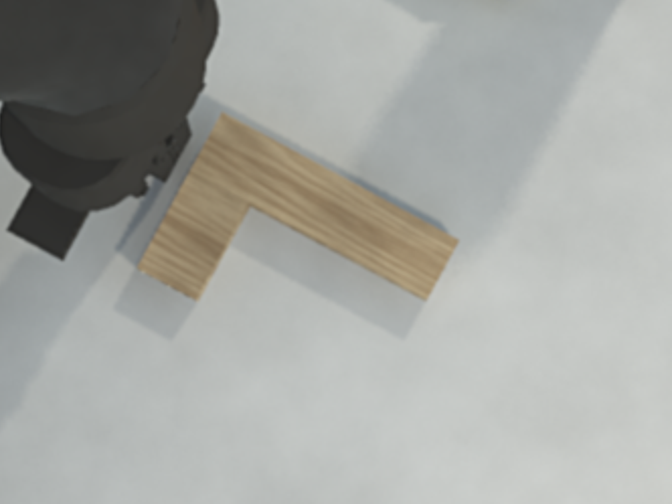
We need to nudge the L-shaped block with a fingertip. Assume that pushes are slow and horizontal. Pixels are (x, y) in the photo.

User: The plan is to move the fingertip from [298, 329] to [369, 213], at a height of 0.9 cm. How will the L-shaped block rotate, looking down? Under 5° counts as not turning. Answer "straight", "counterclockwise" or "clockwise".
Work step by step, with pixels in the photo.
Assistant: In the photo, it goes mostly up.
The center of mass is at [286, 216].
The push's line passes right of the center of mass.
Pushing up, right of the center of mass, turns it counterclockwise.
Answer: counterclockwise
